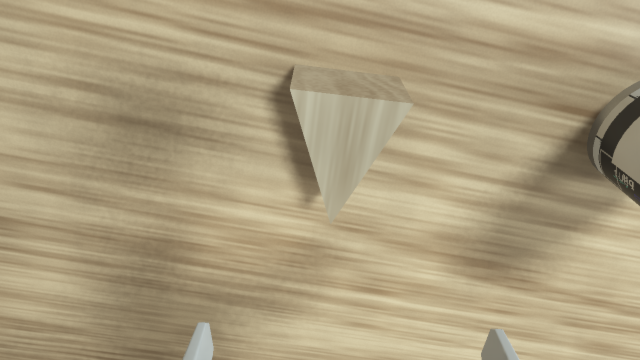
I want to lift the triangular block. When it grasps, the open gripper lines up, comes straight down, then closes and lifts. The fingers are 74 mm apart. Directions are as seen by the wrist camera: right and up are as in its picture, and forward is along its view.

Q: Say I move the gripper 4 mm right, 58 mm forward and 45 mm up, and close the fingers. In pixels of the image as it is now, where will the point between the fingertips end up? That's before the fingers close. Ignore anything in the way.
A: (347, 173)

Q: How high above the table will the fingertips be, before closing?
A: 26 mm

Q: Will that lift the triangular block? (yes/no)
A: no

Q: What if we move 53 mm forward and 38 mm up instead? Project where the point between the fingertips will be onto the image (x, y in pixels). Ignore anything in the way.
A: (339, 192)

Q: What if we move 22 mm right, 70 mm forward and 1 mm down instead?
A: (387, 278)

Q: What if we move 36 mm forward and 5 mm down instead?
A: (341, 312)

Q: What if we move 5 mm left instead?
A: (328, 338)

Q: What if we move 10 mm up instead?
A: (348, 302)

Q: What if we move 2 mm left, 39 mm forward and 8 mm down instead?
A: (335, 318)
